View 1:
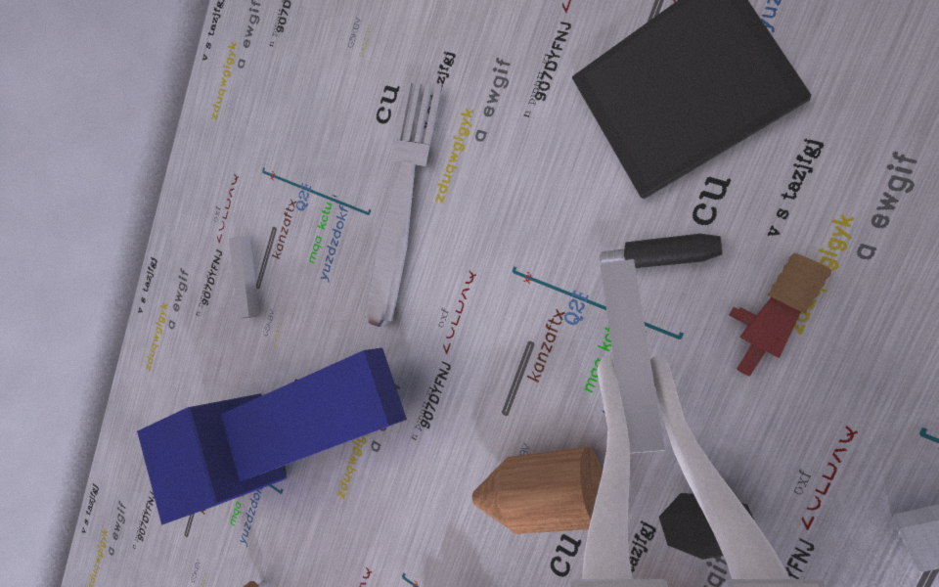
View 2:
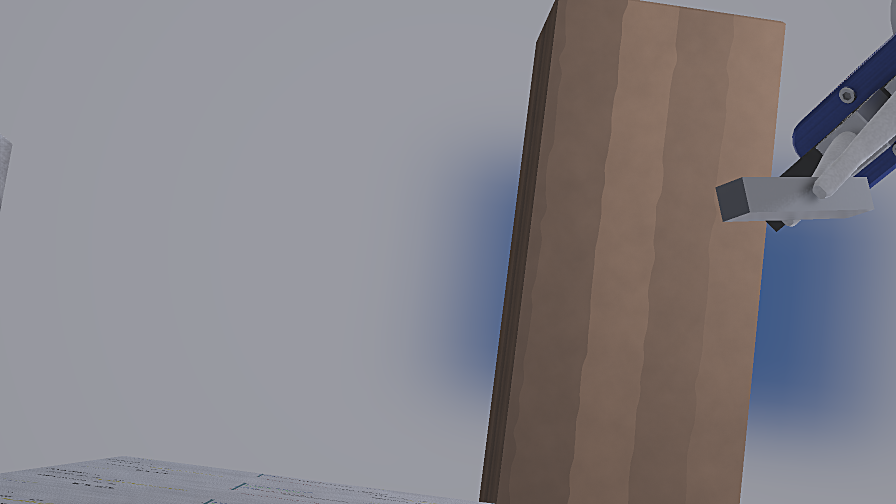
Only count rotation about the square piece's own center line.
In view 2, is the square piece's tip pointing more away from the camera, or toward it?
Toward
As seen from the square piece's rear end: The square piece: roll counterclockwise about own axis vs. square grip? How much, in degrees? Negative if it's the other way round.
17
